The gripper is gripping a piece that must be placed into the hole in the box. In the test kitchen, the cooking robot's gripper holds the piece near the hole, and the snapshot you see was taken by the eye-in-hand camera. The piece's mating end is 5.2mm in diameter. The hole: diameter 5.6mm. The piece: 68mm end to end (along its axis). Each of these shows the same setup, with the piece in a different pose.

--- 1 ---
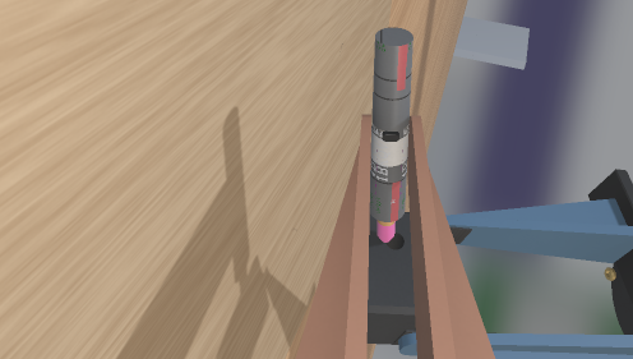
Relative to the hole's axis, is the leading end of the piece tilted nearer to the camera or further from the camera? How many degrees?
11 deg nearer

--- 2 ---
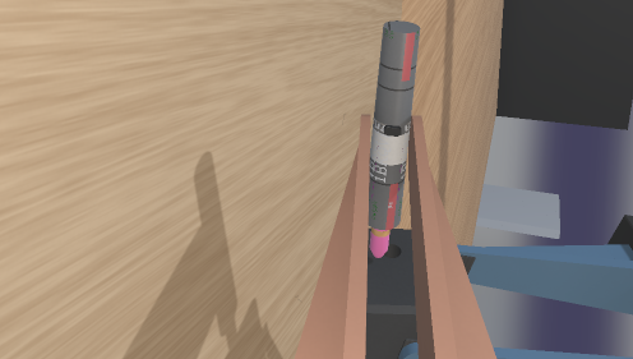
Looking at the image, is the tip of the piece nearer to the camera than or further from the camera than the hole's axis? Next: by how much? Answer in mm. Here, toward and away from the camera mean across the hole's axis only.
4.0 mm nearer
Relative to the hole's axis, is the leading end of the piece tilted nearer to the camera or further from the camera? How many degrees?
3 deg nearer

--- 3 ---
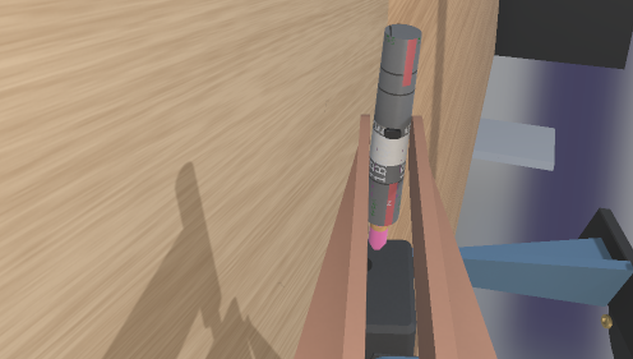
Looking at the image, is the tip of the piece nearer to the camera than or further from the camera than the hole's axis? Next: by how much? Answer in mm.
0.7 mm nearer
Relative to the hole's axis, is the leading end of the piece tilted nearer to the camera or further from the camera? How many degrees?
5 deg nearer

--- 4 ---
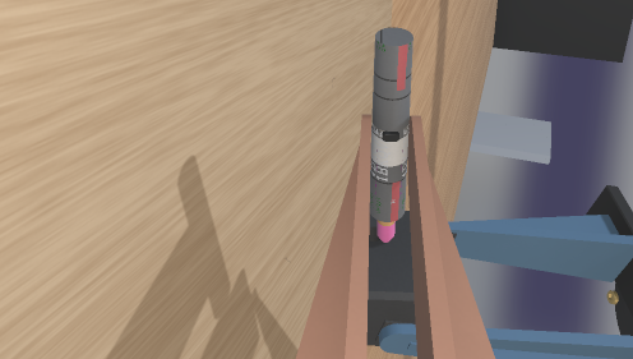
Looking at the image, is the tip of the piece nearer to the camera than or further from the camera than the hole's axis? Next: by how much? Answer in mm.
2.0 mm nearer
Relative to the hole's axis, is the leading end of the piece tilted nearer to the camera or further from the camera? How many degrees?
1 deg nearer
